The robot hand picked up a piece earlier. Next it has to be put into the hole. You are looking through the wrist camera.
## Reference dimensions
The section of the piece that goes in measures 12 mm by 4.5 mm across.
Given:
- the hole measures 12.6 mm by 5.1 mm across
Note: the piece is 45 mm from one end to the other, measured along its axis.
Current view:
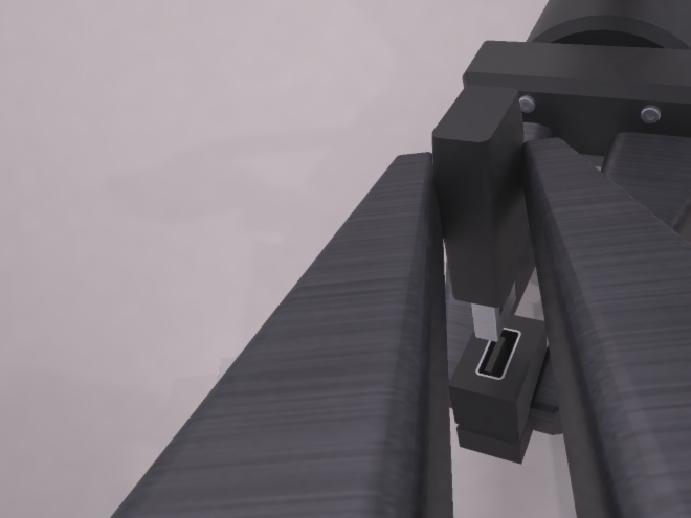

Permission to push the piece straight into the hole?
Yes. It's lined up and straight, so guide it straight in.
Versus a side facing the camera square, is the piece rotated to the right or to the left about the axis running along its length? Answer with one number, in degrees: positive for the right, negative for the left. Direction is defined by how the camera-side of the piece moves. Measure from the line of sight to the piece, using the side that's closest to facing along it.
-22
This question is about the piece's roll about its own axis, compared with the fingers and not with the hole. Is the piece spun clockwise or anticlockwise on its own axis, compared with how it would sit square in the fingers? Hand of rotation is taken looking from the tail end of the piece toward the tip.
Clockwise
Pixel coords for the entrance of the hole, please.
[498, 352]
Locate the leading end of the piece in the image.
[496, 317]
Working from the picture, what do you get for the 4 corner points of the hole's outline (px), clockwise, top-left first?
[496, 327], [519, 332], [501, 378], [477, 372]
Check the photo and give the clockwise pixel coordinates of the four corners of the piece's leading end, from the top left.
[495, 294], [516, 298], [497, 342], [475, 337]
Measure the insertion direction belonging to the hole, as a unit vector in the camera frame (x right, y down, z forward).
[0.12, 0.74, 0.66]
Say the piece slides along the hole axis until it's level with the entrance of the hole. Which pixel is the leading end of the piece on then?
[499, 352]
